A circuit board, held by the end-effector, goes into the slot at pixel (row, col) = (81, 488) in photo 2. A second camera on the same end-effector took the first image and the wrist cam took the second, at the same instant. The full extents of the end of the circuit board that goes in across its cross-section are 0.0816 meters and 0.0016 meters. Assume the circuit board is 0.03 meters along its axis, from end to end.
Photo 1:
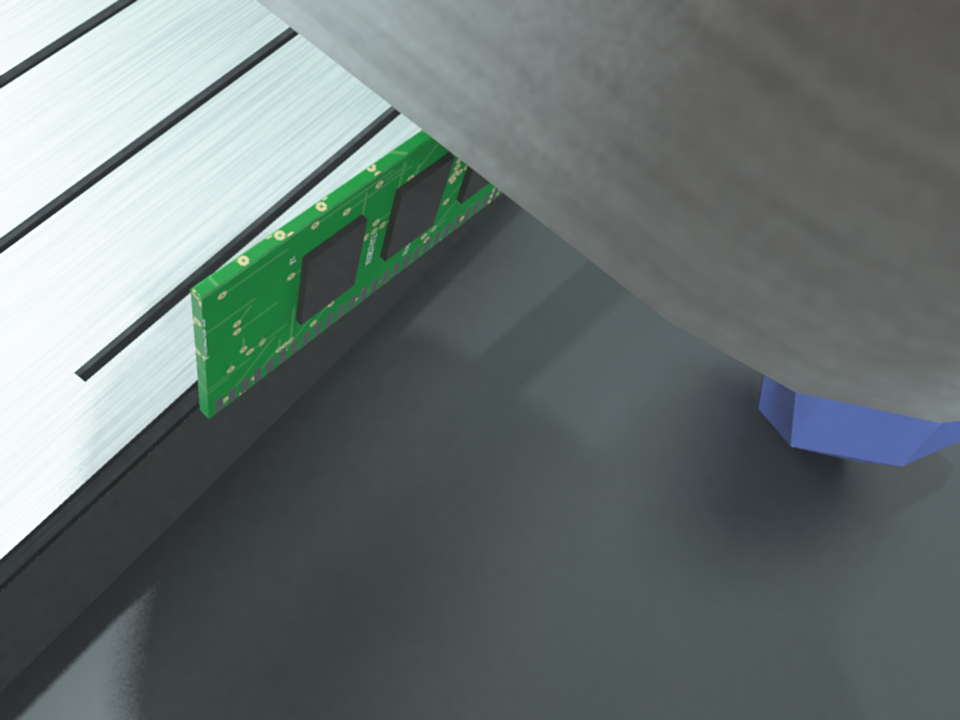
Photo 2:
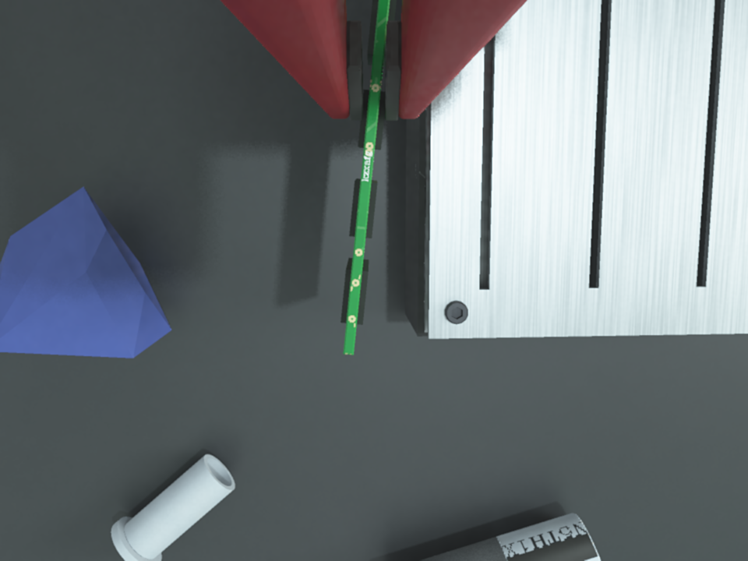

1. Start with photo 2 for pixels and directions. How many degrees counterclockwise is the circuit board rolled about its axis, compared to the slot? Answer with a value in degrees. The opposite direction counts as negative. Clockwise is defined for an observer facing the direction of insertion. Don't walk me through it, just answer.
-6

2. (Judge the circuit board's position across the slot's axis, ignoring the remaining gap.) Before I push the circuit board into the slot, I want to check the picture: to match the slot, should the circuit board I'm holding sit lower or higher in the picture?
higher

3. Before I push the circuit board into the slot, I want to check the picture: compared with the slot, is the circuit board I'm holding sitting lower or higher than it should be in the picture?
lower

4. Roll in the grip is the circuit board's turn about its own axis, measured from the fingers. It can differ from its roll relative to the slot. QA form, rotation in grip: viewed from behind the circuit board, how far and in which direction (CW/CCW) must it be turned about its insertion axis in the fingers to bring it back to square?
6° CCW

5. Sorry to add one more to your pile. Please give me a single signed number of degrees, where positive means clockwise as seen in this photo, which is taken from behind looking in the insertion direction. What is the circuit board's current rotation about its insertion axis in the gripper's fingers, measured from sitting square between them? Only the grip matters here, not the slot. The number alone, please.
6

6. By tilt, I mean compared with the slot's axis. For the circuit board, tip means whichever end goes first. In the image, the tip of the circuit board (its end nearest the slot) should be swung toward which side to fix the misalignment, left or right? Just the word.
left

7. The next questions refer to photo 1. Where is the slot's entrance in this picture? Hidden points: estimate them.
(295, 195)

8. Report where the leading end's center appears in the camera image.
(436, 237)

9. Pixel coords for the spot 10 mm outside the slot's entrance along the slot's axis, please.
(295, 151)

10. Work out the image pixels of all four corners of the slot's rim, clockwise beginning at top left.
(81, 365), (452, 54), (462, 61), (93, 375)

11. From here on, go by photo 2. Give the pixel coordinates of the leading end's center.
(375, 99)

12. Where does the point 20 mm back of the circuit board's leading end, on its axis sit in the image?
(375, 90)

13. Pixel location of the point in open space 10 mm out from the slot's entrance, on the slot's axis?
(500, 76)

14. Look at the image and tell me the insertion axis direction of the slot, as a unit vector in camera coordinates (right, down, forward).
[-0.07, -0.16, 0.99]

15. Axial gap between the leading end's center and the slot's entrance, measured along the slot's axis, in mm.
7.2 mm

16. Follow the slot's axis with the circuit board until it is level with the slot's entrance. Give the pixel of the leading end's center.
(372, 102)

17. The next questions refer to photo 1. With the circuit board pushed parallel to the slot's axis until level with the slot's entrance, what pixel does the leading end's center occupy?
(430, 266)

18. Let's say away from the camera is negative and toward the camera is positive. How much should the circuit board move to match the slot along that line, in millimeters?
-10.1 mm

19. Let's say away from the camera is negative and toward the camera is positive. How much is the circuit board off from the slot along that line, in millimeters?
+10.1 mm
